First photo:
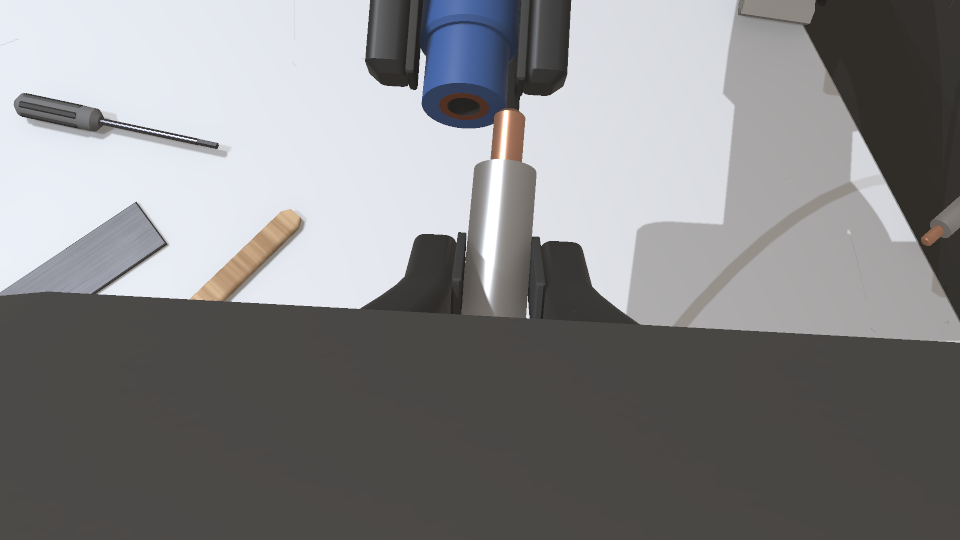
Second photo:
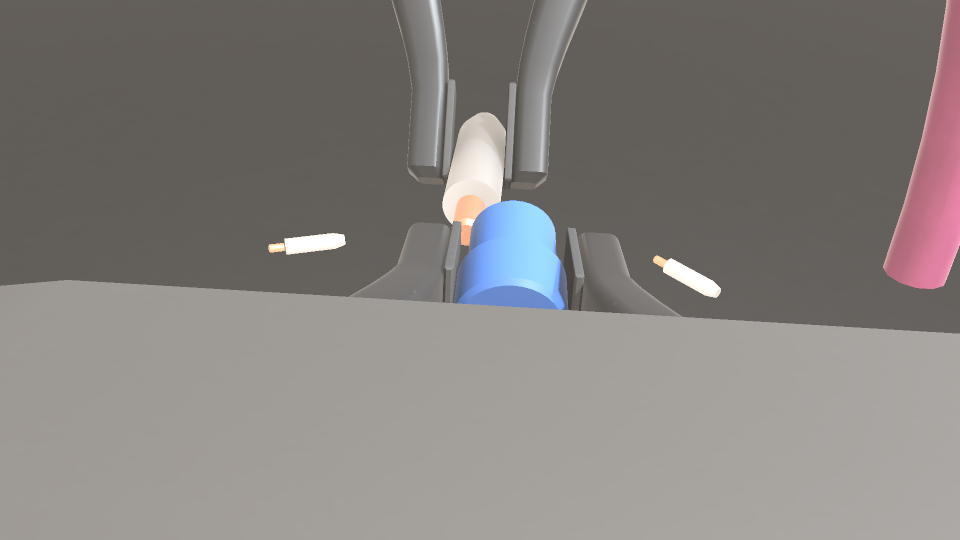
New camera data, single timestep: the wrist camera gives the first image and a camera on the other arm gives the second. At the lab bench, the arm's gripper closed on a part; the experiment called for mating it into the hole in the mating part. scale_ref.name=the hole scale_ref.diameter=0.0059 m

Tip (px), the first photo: (510, 113)
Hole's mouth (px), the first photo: (463, 106)
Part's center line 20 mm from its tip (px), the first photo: (501, 220)
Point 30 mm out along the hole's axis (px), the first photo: (451, 265)
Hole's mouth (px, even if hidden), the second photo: (512, 236)
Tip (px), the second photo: (466, 234)
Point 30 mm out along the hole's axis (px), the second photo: (515, 151)
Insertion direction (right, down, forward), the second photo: [-0.05, 0.61, -0.79]
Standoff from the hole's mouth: 0.4 mm
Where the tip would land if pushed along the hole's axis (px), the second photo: (466, 235)
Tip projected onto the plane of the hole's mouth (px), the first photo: (510, 111)
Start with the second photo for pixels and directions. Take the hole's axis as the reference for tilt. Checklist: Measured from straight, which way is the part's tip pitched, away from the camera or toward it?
The tip is pitched 6° toward the camera.
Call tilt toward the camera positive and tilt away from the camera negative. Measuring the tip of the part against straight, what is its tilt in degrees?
+6°
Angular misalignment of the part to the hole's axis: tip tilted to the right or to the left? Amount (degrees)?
1° left
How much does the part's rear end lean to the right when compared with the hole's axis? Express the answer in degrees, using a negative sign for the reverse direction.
+1
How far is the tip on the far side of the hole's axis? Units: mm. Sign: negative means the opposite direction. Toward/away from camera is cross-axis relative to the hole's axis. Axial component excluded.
+0.5
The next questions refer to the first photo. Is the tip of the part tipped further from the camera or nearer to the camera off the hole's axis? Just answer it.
Nearer
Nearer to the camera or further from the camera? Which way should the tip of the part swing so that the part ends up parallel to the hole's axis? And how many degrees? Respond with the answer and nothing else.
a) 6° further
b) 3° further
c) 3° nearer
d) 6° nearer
a
